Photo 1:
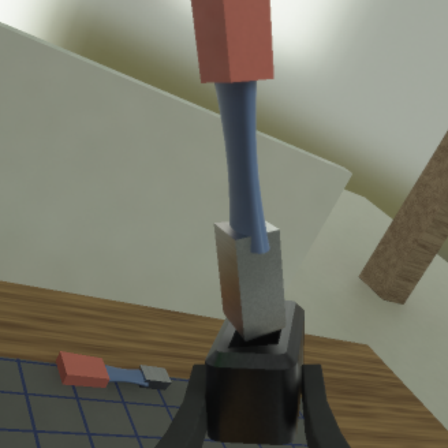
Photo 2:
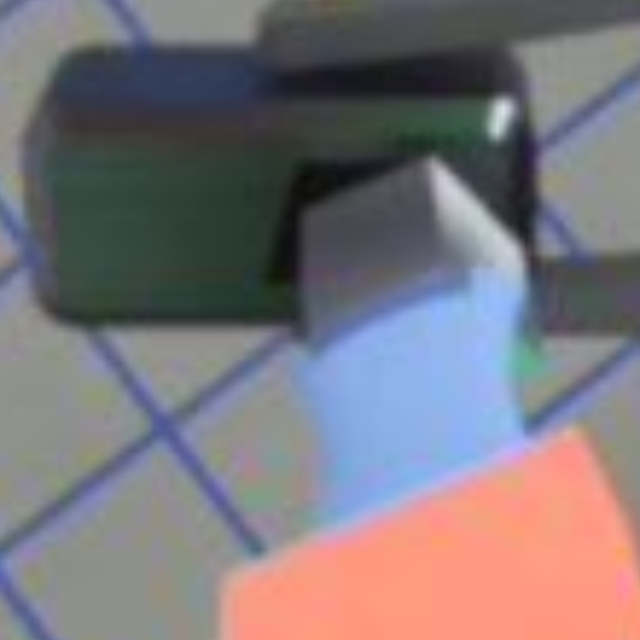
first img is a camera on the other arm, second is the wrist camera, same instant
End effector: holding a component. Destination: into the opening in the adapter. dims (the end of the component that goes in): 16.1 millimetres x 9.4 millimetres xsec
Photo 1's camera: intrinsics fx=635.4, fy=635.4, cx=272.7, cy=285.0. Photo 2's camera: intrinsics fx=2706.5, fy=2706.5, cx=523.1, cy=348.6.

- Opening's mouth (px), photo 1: (257, 334)
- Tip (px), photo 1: (255, 323)
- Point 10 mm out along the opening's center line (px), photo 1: (256, 287)
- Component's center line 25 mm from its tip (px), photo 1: (245, 201)
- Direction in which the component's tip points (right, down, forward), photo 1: [0.07, 0.94, 0.32]
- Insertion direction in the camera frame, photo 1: [0.00, 0.96, 0.28]
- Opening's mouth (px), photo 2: (370, 221)
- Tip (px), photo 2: (393, 234)
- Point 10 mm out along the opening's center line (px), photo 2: (367, 266)
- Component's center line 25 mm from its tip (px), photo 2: (408, 384)
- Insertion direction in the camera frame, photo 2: [-0.03, -0.36, 0.93]
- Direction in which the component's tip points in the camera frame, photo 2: [-0.08, -0.43, 0.90]
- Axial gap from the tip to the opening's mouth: 3.0 mm
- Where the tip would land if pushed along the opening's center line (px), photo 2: (393, 221)
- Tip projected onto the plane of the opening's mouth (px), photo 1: (256, 337)

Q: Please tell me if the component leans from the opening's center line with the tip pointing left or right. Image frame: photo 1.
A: Right

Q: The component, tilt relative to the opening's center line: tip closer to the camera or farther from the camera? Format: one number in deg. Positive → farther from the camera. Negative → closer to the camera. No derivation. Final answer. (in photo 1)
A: 2

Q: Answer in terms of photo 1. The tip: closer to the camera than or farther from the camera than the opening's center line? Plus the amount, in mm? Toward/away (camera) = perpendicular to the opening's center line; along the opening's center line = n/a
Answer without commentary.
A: 1.7 mm closer

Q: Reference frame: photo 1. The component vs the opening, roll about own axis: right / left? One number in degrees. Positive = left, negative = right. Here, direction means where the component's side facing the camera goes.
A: -24

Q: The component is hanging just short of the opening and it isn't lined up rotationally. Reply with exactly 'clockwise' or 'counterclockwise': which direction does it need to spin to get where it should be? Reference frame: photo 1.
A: clockwise
